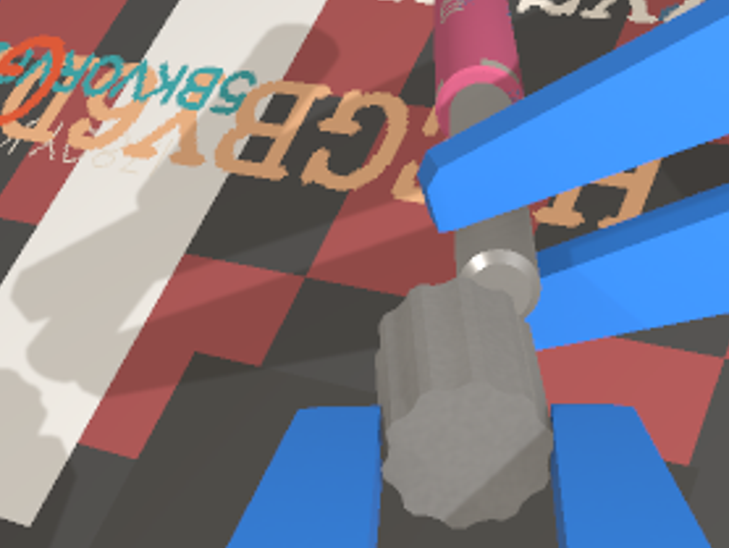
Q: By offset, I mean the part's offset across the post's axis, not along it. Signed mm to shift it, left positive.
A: -4.6 mm

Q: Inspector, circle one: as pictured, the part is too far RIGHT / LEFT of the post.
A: Left

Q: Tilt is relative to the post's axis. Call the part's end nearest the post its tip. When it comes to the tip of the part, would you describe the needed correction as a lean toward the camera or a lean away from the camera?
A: Away

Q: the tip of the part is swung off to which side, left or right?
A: left

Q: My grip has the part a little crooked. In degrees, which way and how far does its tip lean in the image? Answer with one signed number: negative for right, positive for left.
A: 3°
